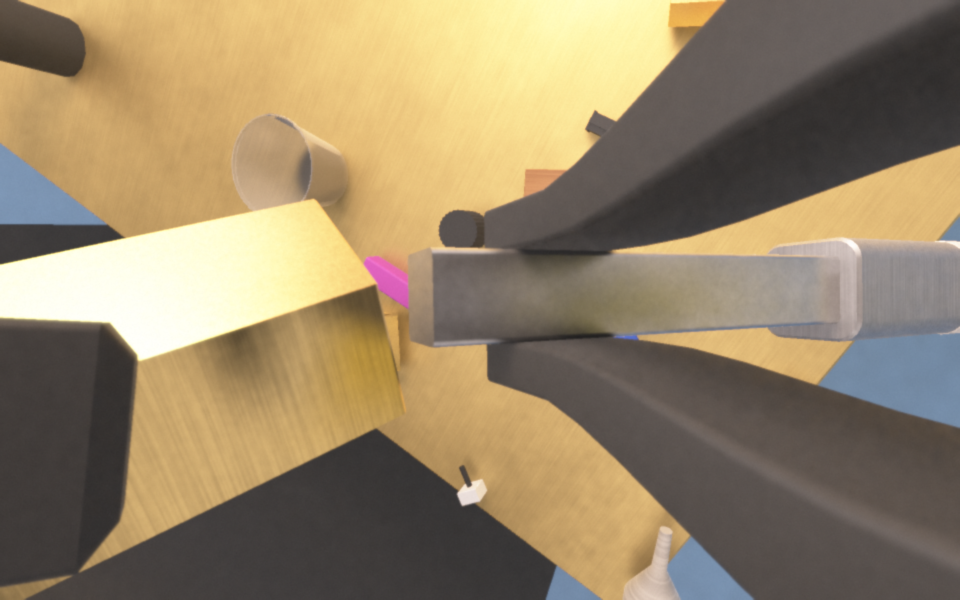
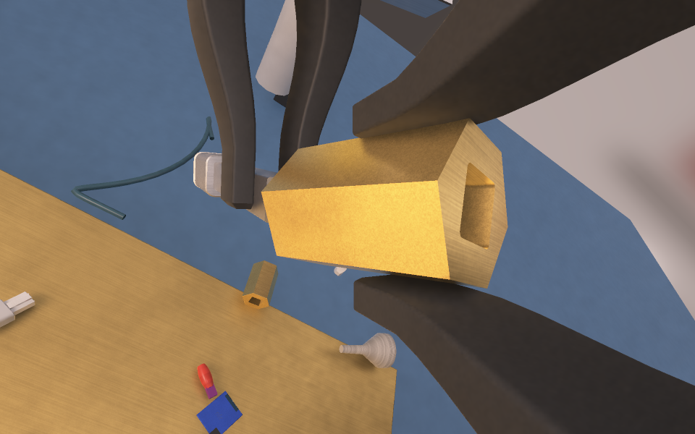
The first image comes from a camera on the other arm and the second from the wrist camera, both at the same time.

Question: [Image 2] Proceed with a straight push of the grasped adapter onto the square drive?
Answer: No. Swing the grasped adapter's rear end 14° toward the bottom of the picture and 13° toward the viewer, pivoting on its leading end. Roll it 15° anticlockwise, as seen from its rear end. Move the grasped adapter 2.8 mm toward the viewer. Then push it straight on.
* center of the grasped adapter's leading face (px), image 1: (347, 319)
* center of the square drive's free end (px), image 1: (419, 297)
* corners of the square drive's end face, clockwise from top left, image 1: (407, 255), (432, 246), (434, 348), (409, 340)
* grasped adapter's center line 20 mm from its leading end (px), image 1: (175, 380)
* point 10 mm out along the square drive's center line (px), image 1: (343, 299)
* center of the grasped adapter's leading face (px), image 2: (310, 209)
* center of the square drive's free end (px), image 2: (287, 200)
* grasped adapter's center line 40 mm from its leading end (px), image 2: (451, 208)
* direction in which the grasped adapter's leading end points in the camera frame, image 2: [-0.74, -0.02, 0.67]
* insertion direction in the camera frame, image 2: [-0.51, -0.19, 0.84]
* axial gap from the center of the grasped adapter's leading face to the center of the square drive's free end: 9.5 mm
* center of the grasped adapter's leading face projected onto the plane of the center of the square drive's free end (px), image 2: (296, 203)
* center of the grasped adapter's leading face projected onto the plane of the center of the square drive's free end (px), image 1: (418, 317)
